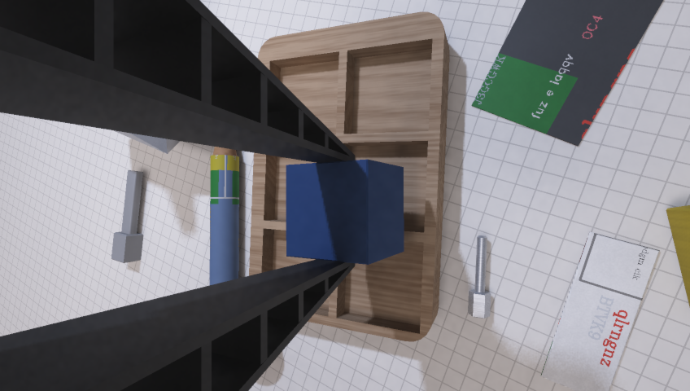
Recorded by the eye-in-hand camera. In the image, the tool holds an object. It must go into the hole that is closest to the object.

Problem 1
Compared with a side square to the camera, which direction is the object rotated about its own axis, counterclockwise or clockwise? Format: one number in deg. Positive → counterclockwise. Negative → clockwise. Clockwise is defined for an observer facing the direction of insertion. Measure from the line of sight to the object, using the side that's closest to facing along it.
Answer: -4
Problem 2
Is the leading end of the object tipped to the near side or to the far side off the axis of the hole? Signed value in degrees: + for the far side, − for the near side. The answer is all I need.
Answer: -7
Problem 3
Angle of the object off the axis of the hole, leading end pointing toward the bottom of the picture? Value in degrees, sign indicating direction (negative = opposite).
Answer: -1
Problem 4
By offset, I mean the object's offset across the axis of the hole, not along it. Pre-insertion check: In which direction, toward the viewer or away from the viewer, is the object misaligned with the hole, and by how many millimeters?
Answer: Away from the viewer, 1 mm
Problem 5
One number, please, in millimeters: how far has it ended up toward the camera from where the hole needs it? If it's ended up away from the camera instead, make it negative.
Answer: -1 mm
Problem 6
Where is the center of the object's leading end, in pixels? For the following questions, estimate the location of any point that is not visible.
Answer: [366, 208]
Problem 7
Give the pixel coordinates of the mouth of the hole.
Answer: [381, 185]
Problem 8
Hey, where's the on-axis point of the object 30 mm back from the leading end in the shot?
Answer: [332, 210]
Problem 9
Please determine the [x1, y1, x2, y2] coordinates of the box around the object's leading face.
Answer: [333, 168, 403, 250]
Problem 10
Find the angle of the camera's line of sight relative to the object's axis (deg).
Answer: 27°
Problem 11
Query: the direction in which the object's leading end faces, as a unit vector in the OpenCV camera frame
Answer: [0.50, -0.01, 0.86]
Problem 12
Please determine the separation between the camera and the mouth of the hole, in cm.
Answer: 18.1 cm
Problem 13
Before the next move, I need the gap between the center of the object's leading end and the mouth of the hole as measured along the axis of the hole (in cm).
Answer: 1.9 cm
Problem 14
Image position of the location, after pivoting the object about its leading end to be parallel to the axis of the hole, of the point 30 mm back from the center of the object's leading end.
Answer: [341, 209]
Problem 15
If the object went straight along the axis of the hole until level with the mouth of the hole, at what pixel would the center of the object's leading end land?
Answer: [378, 208]
